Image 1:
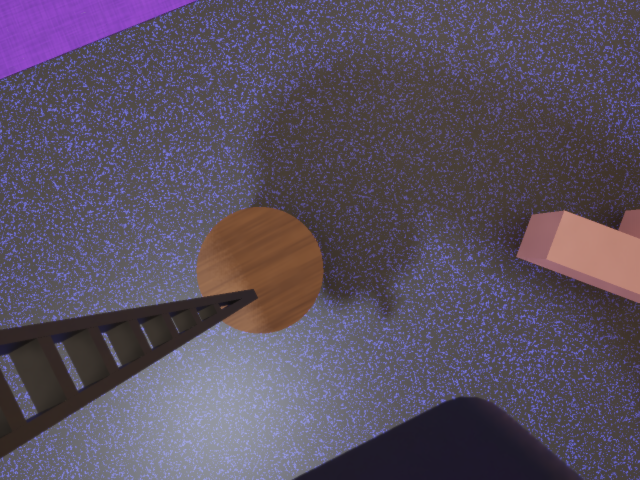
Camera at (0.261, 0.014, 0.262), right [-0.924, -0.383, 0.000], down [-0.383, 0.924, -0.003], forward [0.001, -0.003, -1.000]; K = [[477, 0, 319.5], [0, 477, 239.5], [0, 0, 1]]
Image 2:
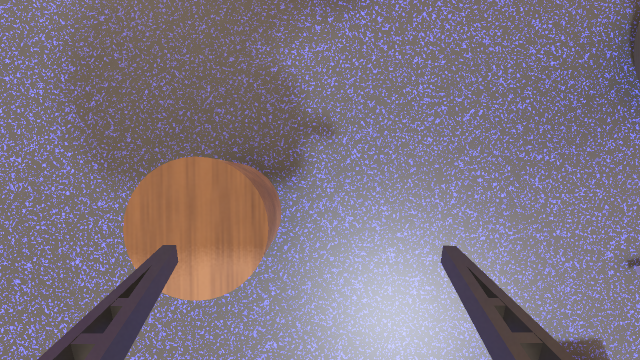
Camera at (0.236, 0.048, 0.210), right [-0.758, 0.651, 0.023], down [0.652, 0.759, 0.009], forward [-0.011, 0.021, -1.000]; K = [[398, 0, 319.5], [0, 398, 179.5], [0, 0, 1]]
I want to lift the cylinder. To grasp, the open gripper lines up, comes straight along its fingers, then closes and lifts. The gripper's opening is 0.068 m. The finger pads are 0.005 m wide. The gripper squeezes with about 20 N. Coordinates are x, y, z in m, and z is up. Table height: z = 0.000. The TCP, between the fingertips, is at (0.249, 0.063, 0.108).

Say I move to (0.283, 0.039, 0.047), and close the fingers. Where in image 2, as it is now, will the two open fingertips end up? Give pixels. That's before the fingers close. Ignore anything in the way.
(124, 236) and (291, 237)

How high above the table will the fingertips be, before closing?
0.047 m

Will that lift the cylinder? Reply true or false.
true

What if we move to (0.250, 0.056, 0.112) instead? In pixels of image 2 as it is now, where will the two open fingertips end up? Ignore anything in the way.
(149, 238) and (425, 239)

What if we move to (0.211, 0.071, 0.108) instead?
(311, 182) and (572, 184)

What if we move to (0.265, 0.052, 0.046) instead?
(180, 229) and (346, 230)
